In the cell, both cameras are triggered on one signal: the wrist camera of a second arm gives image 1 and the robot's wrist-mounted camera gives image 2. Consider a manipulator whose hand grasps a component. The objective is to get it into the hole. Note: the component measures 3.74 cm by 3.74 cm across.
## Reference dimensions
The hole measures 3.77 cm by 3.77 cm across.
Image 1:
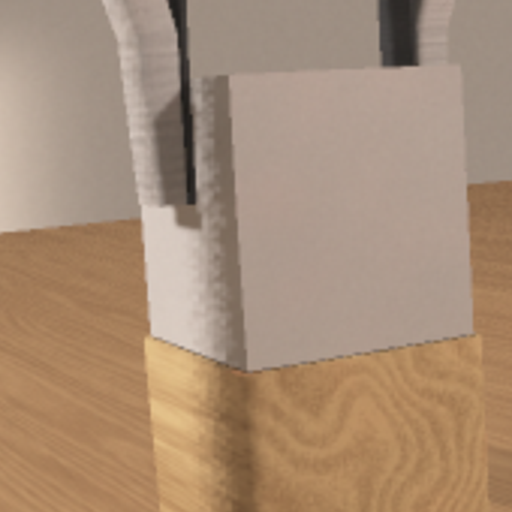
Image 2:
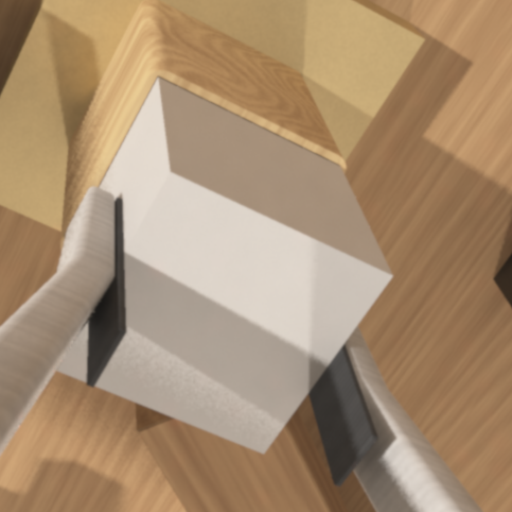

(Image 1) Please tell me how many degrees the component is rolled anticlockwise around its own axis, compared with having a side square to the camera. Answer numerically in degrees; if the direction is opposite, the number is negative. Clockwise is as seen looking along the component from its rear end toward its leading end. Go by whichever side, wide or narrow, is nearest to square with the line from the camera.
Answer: 27
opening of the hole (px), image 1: x=306, y=336
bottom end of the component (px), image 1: x=306, y=335
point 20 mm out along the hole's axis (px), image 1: x=298, y=208
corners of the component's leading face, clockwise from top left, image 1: x=151, y=335, x=351, y=306, x=473, y=334, x=247, y=372
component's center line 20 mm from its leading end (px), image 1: x=298, y=207
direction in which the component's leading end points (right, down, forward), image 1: [0.05, 0.99, 0.10]
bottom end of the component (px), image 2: x=200, y=208
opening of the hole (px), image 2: x=200, y=208
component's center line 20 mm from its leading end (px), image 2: x=209, y=260
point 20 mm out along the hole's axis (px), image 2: x=209, y=259
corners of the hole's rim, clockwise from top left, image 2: x=157, y=75, x=341, y=165, x=237, y=323, x=65, y=248
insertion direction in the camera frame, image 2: [-0.01, -0.51, 0.86]
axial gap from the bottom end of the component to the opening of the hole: 0.02 cm
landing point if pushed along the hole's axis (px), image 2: x=200, y=207
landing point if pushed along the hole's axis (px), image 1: x=306, y=336
